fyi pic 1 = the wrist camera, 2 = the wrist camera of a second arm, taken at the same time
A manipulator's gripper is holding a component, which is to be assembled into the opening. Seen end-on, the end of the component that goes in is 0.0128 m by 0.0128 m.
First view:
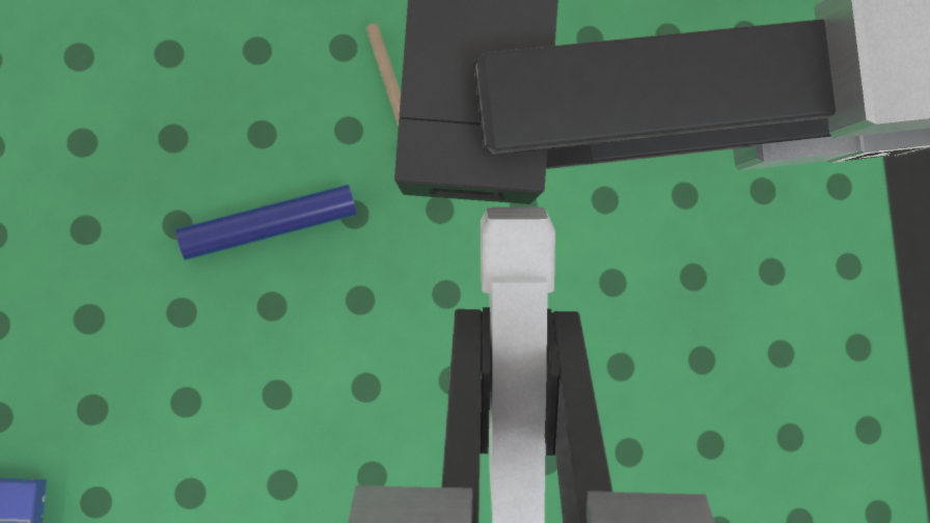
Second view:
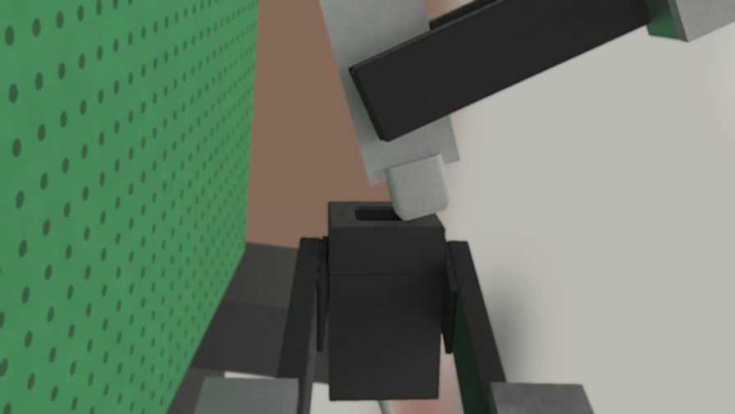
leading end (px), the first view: x=517, y=213
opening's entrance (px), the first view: x=467, y=194
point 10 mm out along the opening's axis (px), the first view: x=464, y=247
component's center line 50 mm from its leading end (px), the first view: x=515, y=467
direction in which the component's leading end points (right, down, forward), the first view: [-0.01, -0.97, -0.26]
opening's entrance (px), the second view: x=382, y=213
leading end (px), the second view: x=422, y=207
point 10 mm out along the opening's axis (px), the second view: x=383, y=172
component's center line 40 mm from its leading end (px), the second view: x=378, y=35
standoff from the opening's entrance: 3.5 mm
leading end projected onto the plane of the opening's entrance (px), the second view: x=422, y=222
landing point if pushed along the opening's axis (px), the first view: x=518, y=193
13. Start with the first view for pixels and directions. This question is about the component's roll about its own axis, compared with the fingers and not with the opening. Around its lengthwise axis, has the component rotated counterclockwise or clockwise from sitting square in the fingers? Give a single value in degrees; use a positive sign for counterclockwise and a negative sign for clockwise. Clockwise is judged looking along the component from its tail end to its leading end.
-1
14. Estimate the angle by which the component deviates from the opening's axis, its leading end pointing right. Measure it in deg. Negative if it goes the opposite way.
-4
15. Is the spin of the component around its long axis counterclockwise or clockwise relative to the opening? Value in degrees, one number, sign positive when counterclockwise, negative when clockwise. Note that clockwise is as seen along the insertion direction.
0
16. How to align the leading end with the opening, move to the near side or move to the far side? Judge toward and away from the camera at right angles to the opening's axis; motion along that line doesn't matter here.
far side
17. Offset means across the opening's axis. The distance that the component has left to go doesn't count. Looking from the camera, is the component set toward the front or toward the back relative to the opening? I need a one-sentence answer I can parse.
It is set toward the front.
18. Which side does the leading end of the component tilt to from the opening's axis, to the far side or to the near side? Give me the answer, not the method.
near side
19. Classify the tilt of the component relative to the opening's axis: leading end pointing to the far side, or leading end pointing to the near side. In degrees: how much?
near side, 16°
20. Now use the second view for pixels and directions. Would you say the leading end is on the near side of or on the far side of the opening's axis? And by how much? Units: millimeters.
near side, 7.9 mm
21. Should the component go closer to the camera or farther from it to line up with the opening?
Farther
